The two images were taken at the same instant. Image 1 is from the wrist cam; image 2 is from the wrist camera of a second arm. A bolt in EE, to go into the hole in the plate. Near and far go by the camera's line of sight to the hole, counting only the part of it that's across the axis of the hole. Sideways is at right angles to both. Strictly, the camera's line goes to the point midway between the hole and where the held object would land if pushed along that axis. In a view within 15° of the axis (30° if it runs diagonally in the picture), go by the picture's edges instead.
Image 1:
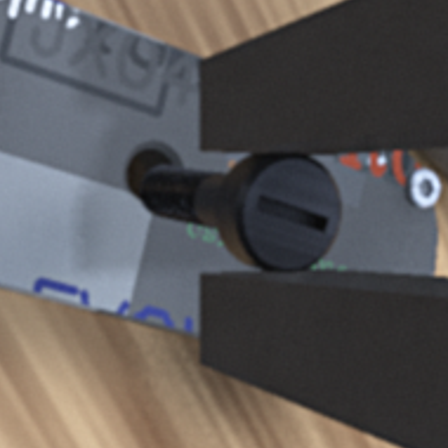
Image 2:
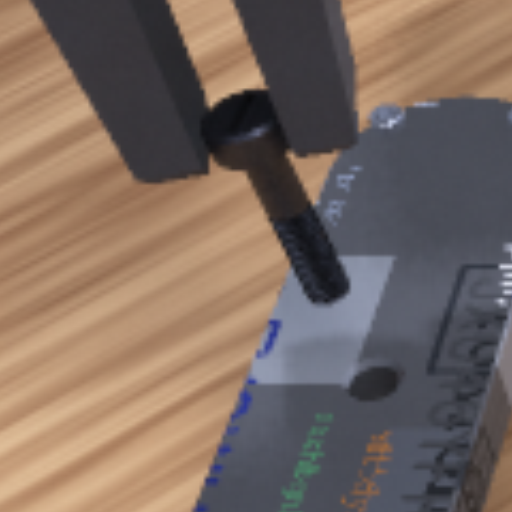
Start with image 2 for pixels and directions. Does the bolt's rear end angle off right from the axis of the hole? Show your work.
Leading end at (330, 292)
20 mm back along its center line: (259, 149)
If it were straight, that would be at (275, 152)
The difference has a component of 13.9 px left
At about 9.76 px/mm, that's 13.9 / 9.76 = 1.4 mm
Its rear end leans asin(1.4 / 20) = 4° that way, so its leading end points right
=> No

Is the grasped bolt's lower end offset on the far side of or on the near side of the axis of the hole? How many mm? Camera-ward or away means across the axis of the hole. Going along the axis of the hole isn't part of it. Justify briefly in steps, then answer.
Image 2: leading end at (330, 292), hole at (372, 379)
Image 1: leading end at (162, 191), hole at (154, 175)
Let g be the gap along the axis, d the offset away from image 2's camera, and s the offset to the right in image 2
s ≈ -0.8 mm
In image 2 it looks 10.6 mm out along the axis: 0.76 g + 0.65 d = 10.6
In image 1 it looks 0.7 mm out along the axis: 0.46 g - 0.88 d - 0.14 s = 0.7
Solving: g = 10.0 mm, d = 4.6 mm
=> 4.6 mm to the far side

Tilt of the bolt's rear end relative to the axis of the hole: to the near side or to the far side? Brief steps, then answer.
Leading end at (330, 292)
20 mm back along its center line: (259, 149)
If it were straight, that would be at (275, 152)
The difference has a component of 9.1 px to the far side
At about 5.65 px/mm, that's 9.1 / 5.65 = 1.6 mm
Its rear end leans asin(1.6 / 20) = 5° that way, so its leading end points to the near side
=> Far side
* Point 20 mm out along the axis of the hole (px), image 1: (256, 169)
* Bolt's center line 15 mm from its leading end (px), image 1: (234, 203)
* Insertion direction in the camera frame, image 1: [-0.50, 0.00, 0.87]
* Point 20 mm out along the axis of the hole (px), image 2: (320, 246)
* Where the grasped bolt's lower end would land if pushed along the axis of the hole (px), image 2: (355, 357)
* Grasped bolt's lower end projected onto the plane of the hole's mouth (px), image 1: (116, 192)
